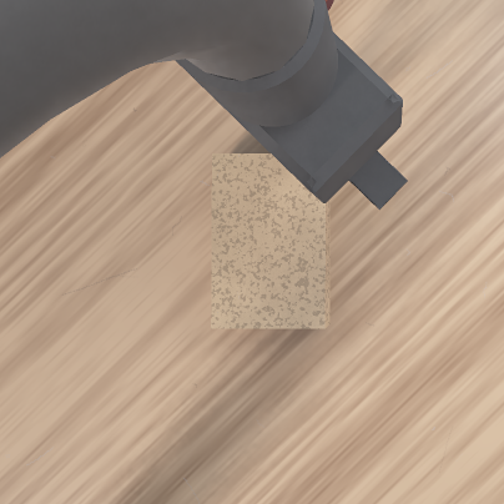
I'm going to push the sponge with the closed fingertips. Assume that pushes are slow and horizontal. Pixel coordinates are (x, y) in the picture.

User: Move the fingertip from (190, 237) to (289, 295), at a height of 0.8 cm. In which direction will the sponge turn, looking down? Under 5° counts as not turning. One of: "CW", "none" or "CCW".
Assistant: CCW

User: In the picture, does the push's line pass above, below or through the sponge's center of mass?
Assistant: Below it

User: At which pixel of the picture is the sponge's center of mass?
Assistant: (272, 241)

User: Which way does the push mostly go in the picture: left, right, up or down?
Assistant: right
